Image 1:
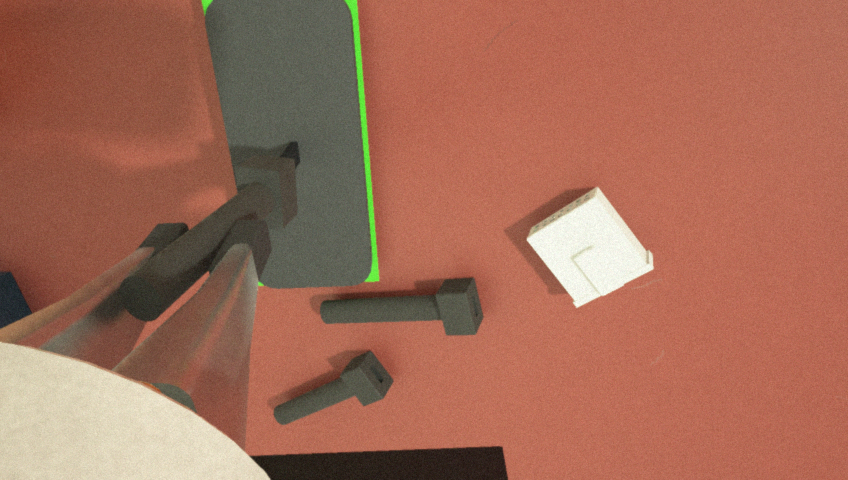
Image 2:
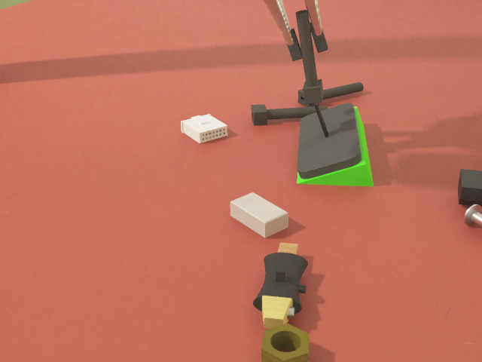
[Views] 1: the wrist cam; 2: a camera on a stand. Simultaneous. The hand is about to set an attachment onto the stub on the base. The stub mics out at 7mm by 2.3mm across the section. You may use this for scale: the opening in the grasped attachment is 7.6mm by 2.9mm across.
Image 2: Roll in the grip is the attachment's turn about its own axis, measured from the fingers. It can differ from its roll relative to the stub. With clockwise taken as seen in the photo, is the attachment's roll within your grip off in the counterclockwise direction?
No

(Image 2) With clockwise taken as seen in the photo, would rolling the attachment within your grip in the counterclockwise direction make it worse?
No

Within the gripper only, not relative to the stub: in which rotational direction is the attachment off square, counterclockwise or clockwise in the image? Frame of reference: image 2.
Clockwise

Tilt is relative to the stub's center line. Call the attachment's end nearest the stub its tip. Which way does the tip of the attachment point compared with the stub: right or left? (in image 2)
Left

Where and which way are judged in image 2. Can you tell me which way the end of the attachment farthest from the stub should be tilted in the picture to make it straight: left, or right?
Left

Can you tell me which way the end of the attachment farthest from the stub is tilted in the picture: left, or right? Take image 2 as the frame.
Right

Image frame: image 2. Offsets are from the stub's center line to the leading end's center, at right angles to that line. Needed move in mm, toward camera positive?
1.2 mm

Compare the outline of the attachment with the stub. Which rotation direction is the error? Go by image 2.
Clockwise
